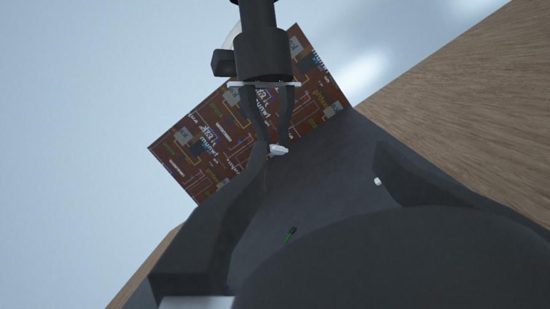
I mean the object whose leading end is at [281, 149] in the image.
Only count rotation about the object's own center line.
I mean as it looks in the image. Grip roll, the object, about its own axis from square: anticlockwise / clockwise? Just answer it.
Clockwise
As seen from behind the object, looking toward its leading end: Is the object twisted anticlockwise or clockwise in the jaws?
Anticlockwise
